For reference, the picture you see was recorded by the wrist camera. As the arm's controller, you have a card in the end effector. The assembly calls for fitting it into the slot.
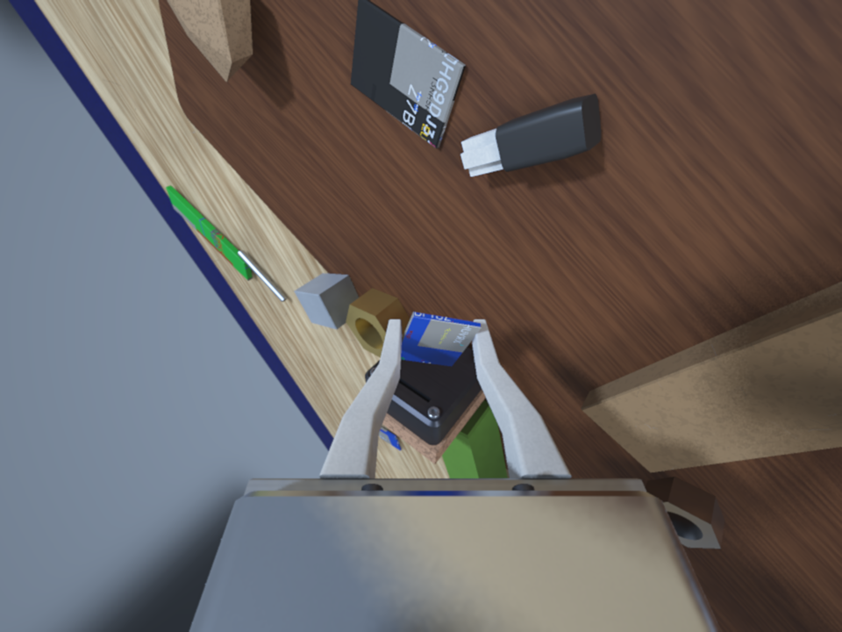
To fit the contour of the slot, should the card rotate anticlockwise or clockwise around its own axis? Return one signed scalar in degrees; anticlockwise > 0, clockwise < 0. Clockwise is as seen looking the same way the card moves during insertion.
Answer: -38
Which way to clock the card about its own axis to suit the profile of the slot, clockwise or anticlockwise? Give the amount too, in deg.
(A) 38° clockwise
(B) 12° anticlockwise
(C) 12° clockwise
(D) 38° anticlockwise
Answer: A
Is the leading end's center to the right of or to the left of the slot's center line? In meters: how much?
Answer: Right, 0.0064 m
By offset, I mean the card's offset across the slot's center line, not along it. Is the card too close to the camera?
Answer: Yes.
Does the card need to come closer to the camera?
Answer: No.
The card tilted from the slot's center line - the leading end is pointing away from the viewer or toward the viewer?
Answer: Away
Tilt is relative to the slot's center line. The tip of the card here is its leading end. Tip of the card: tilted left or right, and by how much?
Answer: Left by 14°
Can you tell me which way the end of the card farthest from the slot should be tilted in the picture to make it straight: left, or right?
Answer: Left
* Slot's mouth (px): (409, 387)
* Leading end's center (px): (423, 360)
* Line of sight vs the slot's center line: 34°
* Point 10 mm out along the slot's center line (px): (409, 374)
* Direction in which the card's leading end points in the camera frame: [-0.25, 0.53, 0.81]
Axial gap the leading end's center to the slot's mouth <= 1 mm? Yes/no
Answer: No
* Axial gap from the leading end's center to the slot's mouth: 0.0276 m
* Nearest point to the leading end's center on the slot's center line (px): (408, 350)
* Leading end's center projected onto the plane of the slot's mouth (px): (423, 397)
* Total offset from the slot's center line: 0.0085 m
